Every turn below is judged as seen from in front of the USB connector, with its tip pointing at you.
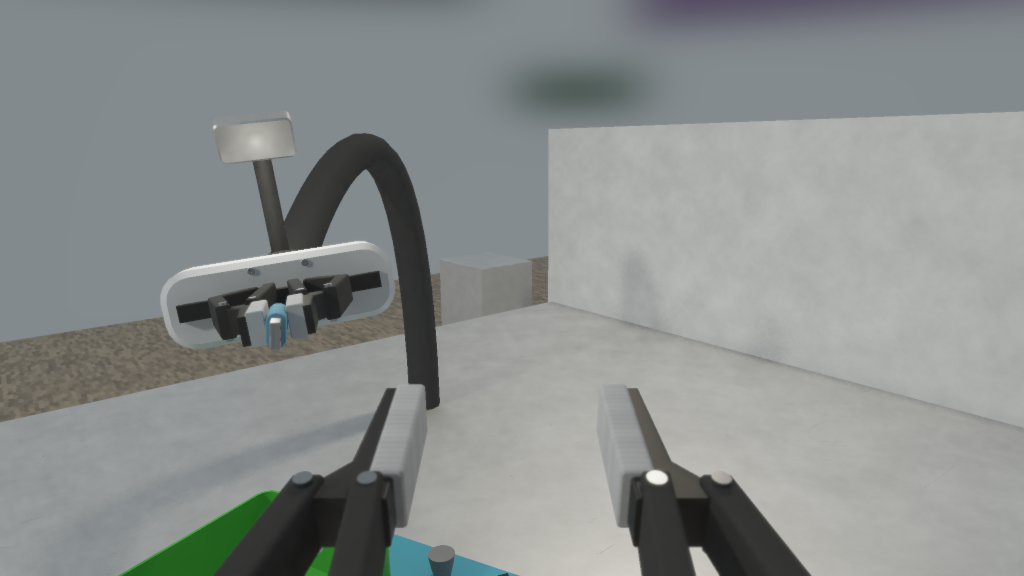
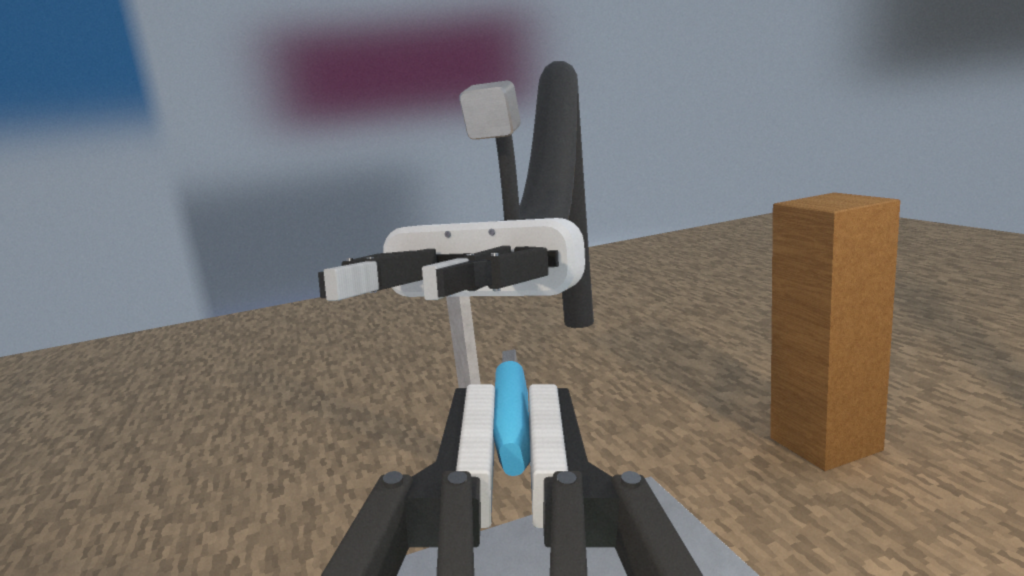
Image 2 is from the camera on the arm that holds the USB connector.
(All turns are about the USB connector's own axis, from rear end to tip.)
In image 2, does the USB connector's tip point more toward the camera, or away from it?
away

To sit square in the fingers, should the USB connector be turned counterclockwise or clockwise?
counterclockwise

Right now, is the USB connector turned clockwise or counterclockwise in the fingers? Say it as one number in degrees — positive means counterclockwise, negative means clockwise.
-11
